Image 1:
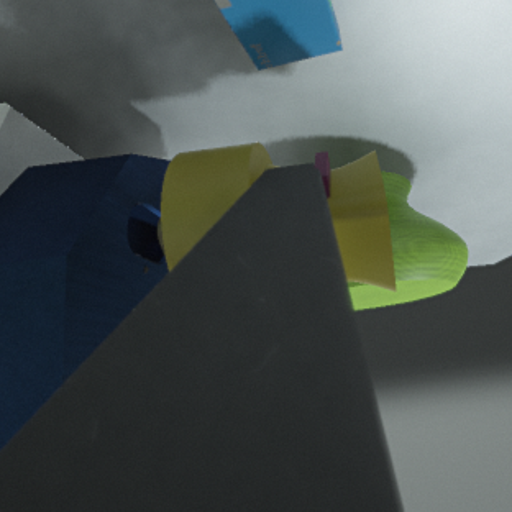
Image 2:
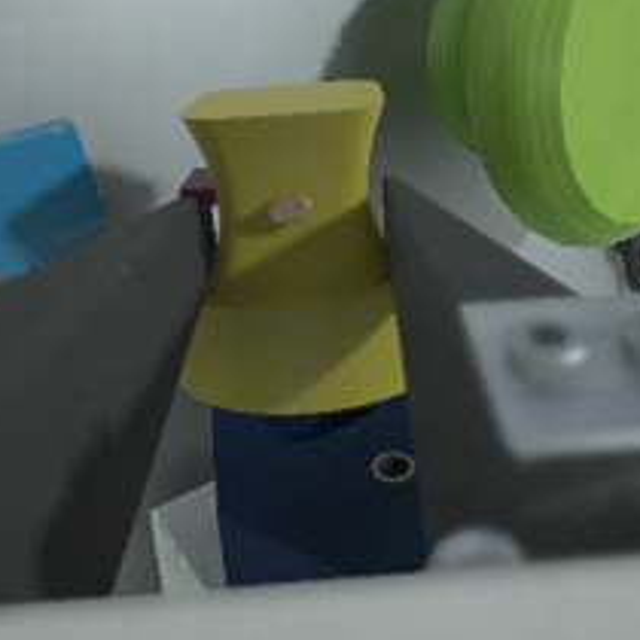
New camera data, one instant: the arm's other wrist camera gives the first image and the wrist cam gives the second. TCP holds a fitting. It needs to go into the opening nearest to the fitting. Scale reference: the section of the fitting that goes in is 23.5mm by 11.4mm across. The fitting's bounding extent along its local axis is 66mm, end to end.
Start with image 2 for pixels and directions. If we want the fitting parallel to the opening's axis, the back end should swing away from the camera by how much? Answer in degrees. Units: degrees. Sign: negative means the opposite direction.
2
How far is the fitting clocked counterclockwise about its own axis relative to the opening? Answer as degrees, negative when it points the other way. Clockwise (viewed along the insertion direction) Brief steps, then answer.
Across its tip, its midline runs from (266, 395) to (365, 387)
Matched to the opening, that would run from (272, 412) to (356, 372)
So it's rolled about 35° clockwise
Answer: -35
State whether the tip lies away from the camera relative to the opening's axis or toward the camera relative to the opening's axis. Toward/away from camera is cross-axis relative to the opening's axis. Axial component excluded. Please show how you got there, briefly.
Image 2: tip at (316, 391), opening at (324, 409)
Image 1: tip at (172, 243), opening at (151, 233)
Let g be the gap along the axis, d the offset away from image 2's camera, and s the offset to the right in image 2
s ≈ -1.6 mm
In image 2 it looks 3.9 mm out along the axis: 0.83 g + 0.56 d = 3.9
In image 1 it looks 3.8 mm across the axis (down is positive): -0.64 d + 0.77 s = 3.8
Solving: g = 10.0 mm, d = -7.9 mm
Answer: Toward
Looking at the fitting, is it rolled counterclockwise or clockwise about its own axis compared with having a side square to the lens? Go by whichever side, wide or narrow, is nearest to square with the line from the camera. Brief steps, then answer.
Across its tip, its midline runs from (266, 395) to (365, 387)
Square to the camera, that would run from (266, 398) to (365, 385)
So it's rolled about 6° clockwise
Answer: Clockwise
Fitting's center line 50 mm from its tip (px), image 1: (333, 223)
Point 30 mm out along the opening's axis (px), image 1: (242, 221)
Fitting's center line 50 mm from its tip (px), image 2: (294, 177)
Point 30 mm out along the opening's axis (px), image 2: (316, 294)
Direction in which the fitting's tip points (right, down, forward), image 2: [0.06, 0.94, 0.33]
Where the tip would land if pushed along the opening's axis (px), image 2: (319, 430)
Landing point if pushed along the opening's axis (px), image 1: (139, 248)
